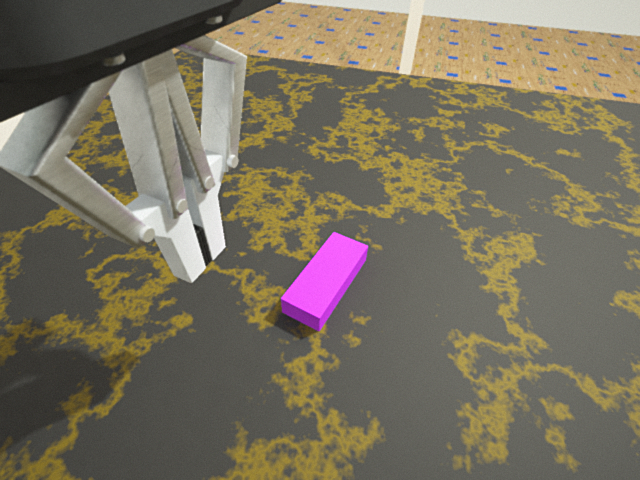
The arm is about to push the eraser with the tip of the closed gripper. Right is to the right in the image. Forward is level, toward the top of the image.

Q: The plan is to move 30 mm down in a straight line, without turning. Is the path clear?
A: Yes.
